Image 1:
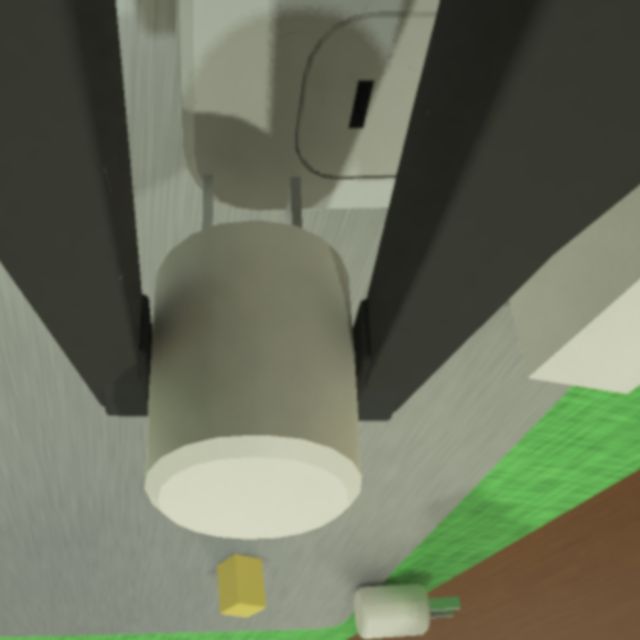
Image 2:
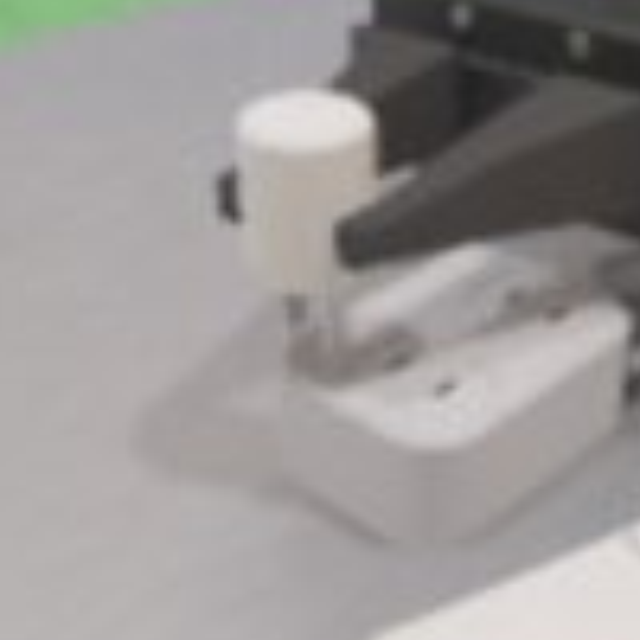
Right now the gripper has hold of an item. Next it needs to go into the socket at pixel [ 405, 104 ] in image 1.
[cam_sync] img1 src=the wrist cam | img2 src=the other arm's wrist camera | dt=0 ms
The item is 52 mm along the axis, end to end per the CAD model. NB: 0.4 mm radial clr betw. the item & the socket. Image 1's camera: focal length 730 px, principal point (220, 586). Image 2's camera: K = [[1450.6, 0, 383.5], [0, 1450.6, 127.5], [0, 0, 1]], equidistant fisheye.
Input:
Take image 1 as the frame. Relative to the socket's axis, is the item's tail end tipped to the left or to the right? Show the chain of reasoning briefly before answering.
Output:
Tip at (250, 191)
50 mm back along its center line: (252, 492)
If it were straight, that would be at (281, 490)
The difference has a component of 28.4 px to the left
At about 7.81 px/mm, that's 28.4 / 7.81 = 3.6 mm
Its tail end leans asin(3.6 / 50) = 4° that way, so its tip points to the right
Answer: left
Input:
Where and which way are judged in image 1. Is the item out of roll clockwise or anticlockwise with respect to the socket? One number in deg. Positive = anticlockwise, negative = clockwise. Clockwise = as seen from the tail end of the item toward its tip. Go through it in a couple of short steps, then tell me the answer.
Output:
Across its tip, its midline runs from (203, 190) to (297, 193)
Matched to the socket, that would run from (203, 190) to (297, 193)
So it's rolled about 0°
Answer: 0
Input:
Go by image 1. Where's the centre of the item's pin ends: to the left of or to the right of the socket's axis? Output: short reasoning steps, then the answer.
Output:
Tip at (250, 191), socket at (405, 104)
Gap along the axis ≈ 4.4 mm
Pushed straight in, it lands at (248, 170)
Its miss has a component of 166.5 px to the left
Scale that way ≈ 7.07 px/mm
Offset = 166.5 / 7.07 = 23.6 mm
Answer: left
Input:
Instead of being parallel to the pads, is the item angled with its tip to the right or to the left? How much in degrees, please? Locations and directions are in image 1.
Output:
0 degrees
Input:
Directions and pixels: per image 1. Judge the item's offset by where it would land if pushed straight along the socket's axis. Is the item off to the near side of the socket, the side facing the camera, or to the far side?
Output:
far
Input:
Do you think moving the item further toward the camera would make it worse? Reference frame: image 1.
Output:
No
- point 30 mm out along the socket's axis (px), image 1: (441, 273)
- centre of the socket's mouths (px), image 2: (422, 376)
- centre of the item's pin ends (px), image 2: (316, 338)
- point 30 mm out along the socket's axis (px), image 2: (429, 253)
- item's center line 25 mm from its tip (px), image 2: (310, 233)
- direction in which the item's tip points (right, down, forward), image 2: [0.03, 0.92, 0.38]
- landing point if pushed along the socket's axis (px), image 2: (316, 355)
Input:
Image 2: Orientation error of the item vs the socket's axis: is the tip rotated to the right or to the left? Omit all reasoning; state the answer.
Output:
right
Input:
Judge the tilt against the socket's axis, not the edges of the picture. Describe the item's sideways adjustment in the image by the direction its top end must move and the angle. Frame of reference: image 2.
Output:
Right, 3°
